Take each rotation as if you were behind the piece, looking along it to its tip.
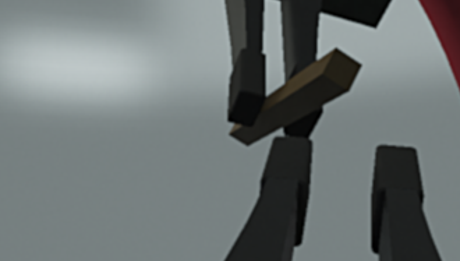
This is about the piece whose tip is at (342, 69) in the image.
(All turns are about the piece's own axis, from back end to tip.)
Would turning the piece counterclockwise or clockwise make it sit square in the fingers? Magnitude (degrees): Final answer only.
clockwise, 18 deg
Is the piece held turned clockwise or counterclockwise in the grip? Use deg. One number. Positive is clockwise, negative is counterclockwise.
-18
